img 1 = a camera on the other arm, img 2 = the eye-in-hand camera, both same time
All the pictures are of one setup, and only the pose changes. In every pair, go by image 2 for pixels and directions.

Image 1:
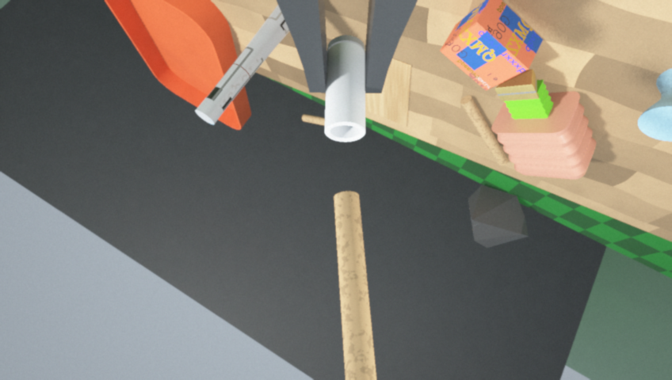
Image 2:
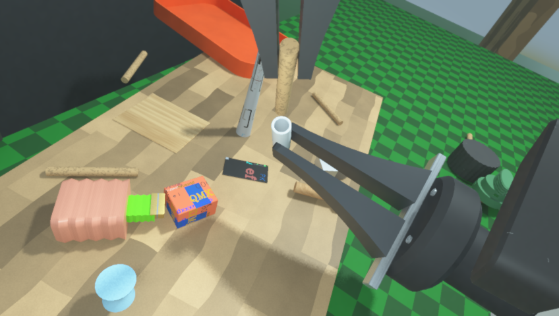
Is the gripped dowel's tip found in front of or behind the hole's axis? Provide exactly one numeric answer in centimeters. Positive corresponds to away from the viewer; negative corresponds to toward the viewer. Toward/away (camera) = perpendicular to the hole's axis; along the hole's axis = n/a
-0.1
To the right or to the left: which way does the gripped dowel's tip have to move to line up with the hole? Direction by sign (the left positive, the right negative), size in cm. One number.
0.0
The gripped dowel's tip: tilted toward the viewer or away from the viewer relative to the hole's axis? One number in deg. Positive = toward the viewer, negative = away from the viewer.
-8
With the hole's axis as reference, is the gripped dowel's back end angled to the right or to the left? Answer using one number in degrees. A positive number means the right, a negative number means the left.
3
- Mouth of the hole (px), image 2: (281, 125)
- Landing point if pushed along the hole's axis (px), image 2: (281, 126)

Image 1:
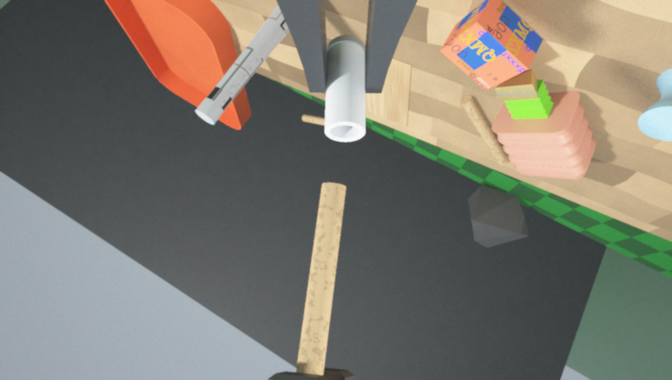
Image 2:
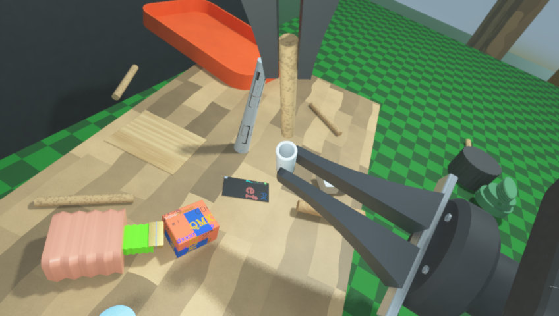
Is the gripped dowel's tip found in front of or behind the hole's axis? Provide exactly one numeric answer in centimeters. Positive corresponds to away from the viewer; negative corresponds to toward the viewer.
0.4
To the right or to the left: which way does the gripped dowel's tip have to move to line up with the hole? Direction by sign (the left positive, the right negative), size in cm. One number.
0.0
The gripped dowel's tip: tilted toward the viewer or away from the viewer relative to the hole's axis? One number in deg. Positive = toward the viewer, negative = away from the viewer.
8
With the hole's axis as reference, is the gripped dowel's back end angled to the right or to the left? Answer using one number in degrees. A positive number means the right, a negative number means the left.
-2
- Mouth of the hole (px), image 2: (286, 150)
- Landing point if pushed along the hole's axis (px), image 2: (287, 144)

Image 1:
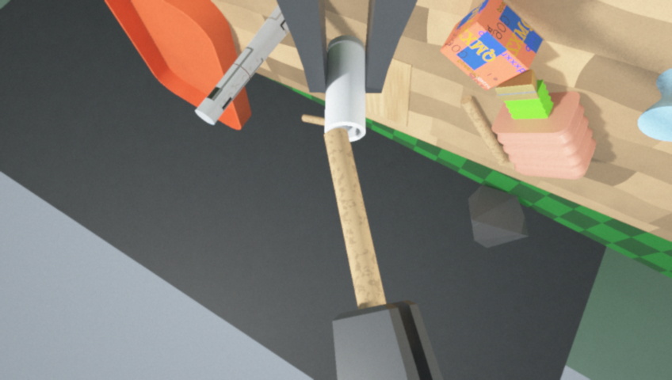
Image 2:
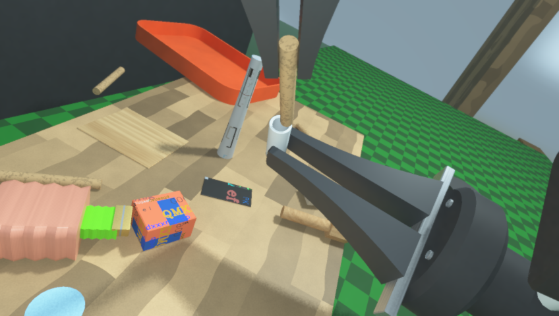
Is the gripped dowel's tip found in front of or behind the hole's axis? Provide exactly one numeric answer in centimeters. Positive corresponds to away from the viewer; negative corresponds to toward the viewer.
0.2
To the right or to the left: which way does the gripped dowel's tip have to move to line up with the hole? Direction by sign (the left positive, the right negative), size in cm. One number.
0.3
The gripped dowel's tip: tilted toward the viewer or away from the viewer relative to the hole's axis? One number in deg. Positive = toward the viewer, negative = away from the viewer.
-11
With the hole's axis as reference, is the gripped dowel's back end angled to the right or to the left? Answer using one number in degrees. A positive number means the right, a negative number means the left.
-5
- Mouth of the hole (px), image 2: (280, 123)
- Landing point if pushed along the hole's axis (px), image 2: (286, 122)

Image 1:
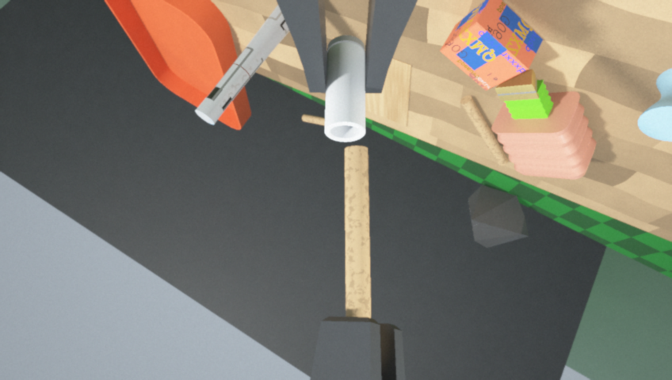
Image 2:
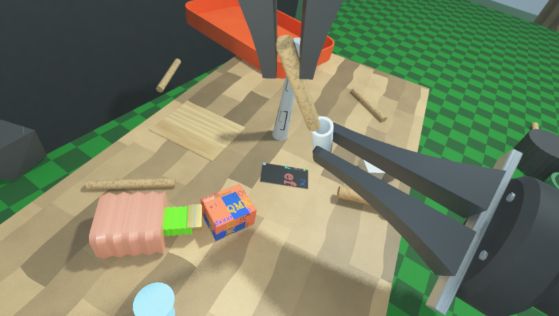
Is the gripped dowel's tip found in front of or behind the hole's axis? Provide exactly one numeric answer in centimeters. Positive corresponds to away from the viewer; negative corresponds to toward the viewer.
-0.1
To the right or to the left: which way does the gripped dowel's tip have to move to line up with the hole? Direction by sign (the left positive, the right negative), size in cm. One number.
-0.5
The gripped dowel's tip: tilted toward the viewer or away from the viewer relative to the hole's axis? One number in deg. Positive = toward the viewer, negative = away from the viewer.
4
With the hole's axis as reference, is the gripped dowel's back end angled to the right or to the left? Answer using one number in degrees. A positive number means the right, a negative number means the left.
-8
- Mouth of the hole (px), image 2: (321, 126)
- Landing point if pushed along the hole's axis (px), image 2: (314, 128)

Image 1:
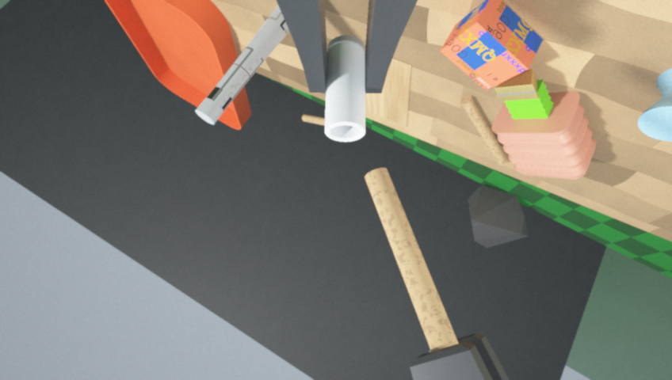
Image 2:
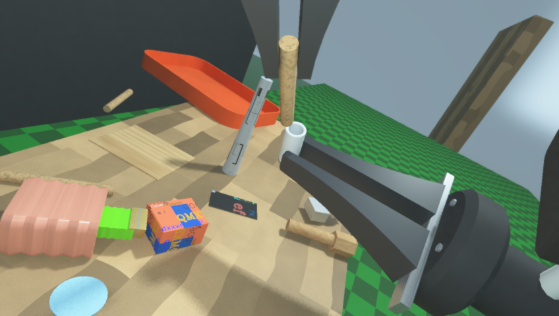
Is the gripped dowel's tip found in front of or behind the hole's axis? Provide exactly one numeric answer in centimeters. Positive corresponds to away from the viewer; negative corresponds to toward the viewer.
-0.8
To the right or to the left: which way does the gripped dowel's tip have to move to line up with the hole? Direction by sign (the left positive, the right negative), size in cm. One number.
-0.7
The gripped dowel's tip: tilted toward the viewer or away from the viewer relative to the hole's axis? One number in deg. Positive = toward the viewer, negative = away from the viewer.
-19
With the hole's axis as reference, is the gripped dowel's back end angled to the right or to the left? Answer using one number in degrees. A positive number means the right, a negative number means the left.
-5
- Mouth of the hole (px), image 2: (296, 128)
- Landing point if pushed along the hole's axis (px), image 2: (283, 135)

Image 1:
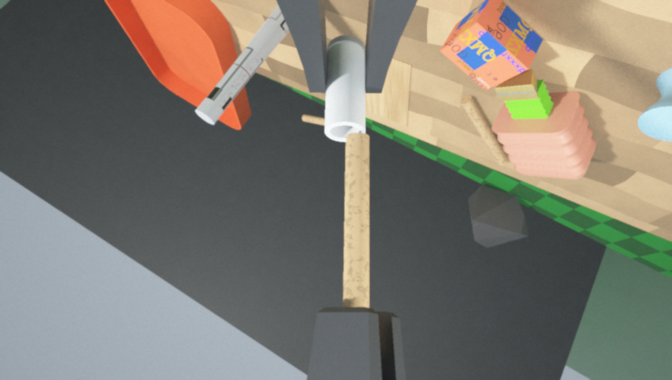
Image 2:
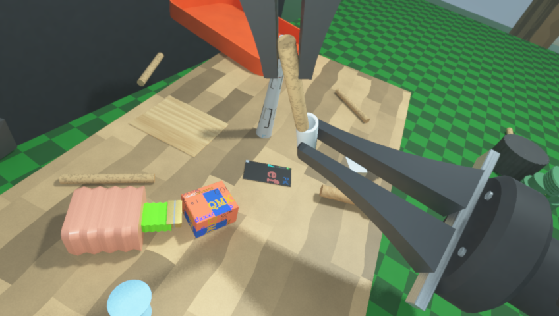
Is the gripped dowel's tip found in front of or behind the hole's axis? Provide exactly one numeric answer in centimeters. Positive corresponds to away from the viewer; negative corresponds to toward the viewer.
-0.3
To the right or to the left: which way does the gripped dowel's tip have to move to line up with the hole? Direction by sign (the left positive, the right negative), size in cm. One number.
-0.3
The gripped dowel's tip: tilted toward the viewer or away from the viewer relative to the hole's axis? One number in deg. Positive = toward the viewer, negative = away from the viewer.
4
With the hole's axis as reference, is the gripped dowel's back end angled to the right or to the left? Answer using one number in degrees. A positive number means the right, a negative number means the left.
-5
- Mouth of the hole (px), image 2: (306, 122)
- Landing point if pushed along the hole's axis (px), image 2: (302, 127)
